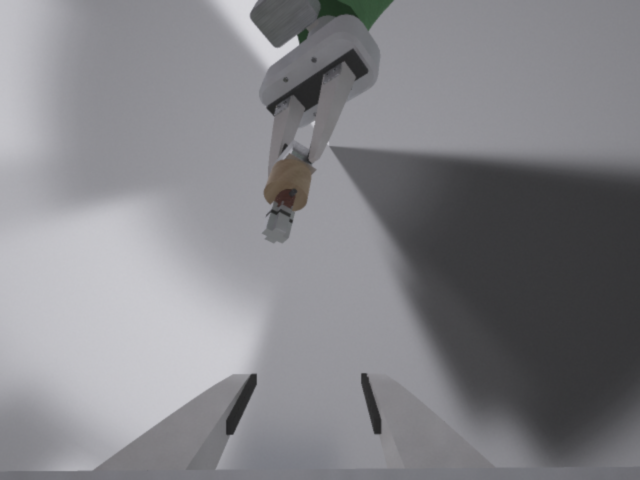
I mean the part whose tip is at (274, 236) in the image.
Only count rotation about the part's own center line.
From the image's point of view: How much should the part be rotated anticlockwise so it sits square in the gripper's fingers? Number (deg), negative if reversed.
-18
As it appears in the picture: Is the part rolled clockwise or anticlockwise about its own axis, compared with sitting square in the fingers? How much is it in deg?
18 degrees anticlockwise
